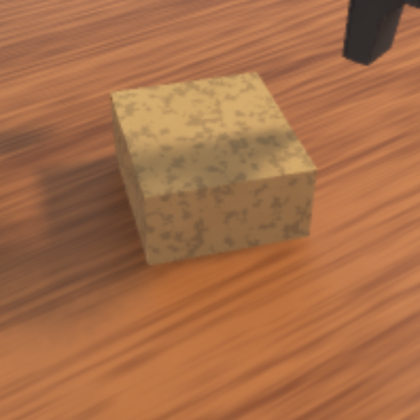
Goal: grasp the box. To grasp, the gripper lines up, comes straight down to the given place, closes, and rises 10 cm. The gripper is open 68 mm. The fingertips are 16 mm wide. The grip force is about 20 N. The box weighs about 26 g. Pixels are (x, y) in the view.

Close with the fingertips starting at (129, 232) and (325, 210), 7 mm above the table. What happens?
It's held firmly, and lifts cleanly.
